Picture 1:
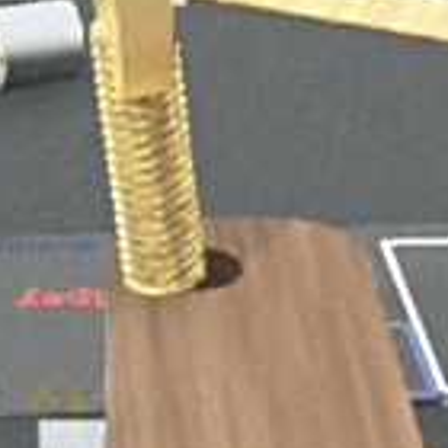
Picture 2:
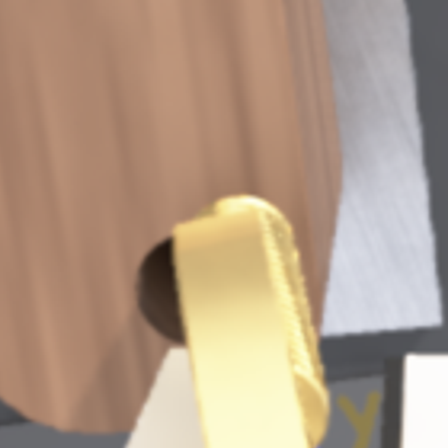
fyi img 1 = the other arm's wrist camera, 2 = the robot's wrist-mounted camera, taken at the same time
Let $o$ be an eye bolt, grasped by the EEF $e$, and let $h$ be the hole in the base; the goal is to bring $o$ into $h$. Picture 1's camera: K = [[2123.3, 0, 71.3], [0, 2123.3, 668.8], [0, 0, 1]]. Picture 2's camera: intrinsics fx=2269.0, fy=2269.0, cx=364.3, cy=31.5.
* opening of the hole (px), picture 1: x=198, y=268
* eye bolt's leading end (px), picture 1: x=165, y=277
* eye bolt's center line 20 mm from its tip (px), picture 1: x=144, y=123
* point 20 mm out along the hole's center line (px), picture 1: x=206, y=117
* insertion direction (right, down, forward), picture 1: [-0.01, 0.77, 0.64]
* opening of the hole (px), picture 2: x=196, y=290
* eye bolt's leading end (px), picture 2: x=237, y=245
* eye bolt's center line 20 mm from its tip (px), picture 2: x=253, y=346
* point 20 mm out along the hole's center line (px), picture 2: x=168, y=388
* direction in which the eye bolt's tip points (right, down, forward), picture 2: [-0.12, -0.31, 0.94]
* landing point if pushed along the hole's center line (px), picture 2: x=239, y=240
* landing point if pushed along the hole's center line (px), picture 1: x=165, y=285
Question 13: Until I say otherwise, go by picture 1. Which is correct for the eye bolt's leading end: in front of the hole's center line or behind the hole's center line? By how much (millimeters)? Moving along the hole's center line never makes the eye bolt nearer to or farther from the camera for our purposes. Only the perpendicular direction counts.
4.7 mm in front
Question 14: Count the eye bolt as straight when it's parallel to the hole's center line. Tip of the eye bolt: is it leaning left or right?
Right.
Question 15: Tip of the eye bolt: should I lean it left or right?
Left.
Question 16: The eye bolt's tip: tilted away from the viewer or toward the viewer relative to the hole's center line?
toward
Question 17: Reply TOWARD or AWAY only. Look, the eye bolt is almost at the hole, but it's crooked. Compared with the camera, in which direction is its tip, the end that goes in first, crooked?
TOWARD
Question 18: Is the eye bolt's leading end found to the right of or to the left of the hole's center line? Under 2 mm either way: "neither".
left
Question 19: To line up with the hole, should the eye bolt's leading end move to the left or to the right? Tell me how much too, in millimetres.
4.0 mm right
